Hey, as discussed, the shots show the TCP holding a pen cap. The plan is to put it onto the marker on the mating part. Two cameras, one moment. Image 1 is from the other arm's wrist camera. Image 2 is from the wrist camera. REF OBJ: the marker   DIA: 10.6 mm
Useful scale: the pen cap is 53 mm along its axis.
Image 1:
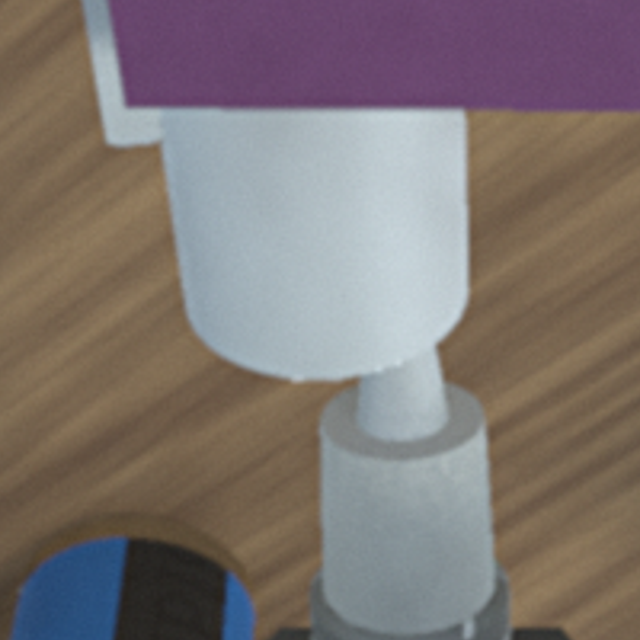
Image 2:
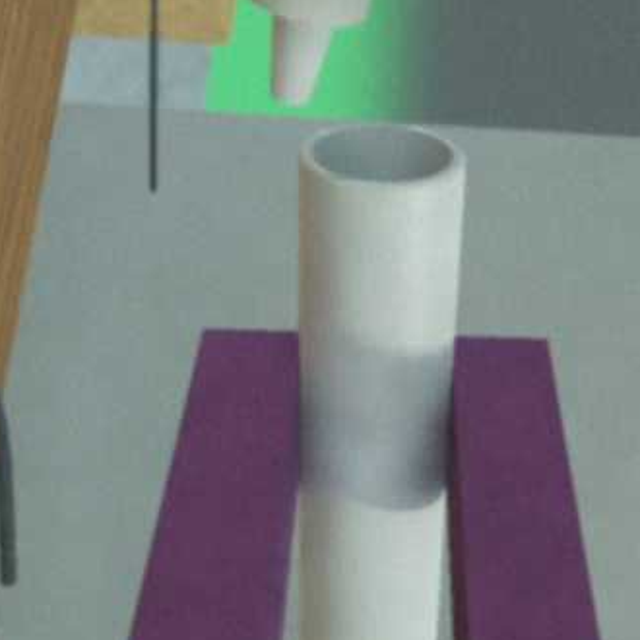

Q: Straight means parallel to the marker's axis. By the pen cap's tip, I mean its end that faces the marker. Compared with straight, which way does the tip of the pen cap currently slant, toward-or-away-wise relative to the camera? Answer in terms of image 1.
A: Away from the camera
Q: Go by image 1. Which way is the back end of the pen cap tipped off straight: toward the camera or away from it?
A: The back end is tipped toward the camera.
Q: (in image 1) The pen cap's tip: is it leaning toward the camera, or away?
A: away
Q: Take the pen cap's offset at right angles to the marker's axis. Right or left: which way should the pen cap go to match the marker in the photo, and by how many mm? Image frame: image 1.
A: Right, 3.7 mm
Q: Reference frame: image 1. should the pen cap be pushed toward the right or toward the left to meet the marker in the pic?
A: toward the right
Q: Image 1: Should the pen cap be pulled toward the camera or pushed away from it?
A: pushed
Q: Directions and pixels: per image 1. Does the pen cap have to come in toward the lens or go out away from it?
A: out
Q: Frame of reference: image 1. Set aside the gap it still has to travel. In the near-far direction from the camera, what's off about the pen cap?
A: It's too near the camera.
